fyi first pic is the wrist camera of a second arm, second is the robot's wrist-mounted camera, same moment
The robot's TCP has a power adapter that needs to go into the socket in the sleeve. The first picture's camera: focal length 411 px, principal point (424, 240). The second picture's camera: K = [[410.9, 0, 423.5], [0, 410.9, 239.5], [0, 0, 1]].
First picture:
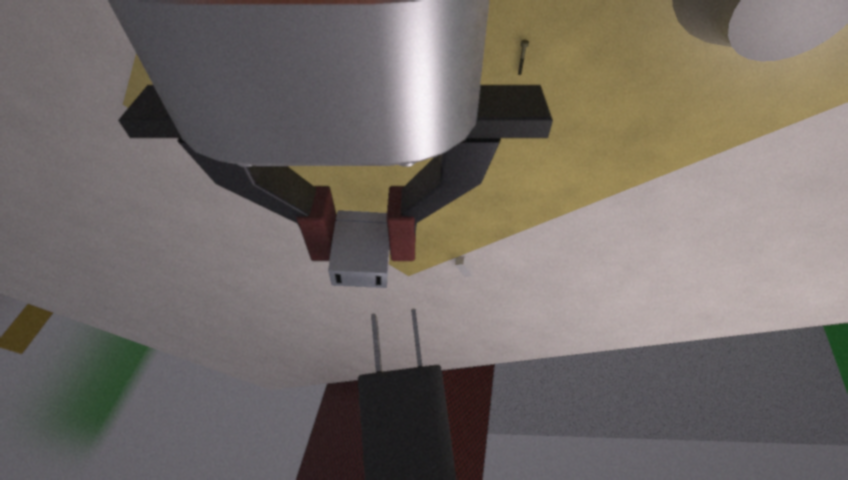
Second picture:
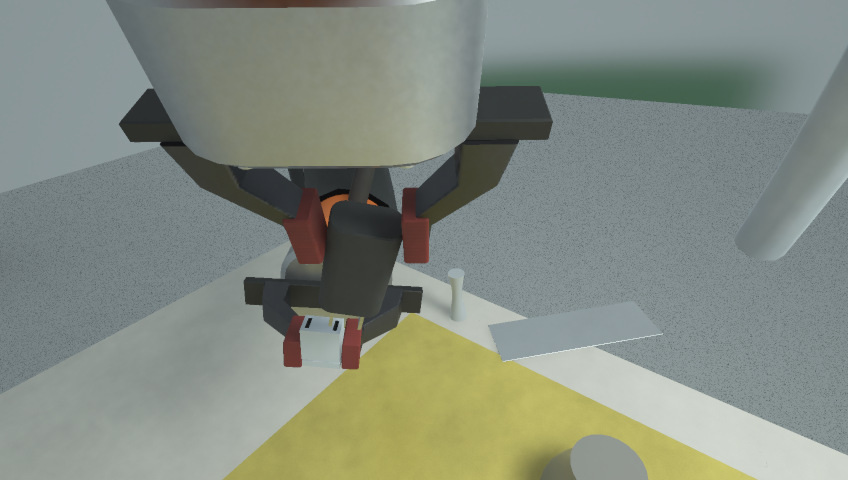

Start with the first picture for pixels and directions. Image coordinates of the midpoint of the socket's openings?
(358, 279)
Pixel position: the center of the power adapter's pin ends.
(393, 312)
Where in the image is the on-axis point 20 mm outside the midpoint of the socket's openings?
(351, 340)
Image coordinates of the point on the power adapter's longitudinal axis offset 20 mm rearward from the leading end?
(400, 377)
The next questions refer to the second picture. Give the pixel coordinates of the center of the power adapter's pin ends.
(345, 322)
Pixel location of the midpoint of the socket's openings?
(322, 324)
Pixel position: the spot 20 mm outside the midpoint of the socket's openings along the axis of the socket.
(321, 290)
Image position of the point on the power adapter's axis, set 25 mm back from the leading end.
(352, 289)
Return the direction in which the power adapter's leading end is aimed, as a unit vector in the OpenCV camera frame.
[-0.25, 0.67, 0.69]
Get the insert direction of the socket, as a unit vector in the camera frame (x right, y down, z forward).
[-0.11, 0.85, 0.52]
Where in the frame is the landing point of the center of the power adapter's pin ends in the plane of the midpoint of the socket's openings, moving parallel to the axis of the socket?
(345, 335)
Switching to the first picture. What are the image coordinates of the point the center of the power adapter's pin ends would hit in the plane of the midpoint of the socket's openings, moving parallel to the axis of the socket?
(395, 289)
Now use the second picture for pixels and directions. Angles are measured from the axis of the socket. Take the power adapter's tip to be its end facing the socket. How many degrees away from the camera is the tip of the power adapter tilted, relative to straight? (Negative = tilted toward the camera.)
15°
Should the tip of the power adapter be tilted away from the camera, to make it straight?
No
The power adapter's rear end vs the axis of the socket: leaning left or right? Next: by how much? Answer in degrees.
6° right
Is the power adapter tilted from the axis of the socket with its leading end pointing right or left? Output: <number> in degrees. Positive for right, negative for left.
-6
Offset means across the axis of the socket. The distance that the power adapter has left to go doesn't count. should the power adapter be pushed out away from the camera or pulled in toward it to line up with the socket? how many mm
pushed out away from the camera, 8.2 mm
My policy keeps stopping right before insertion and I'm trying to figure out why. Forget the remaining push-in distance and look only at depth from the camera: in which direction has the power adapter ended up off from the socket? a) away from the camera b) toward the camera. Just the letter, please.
b
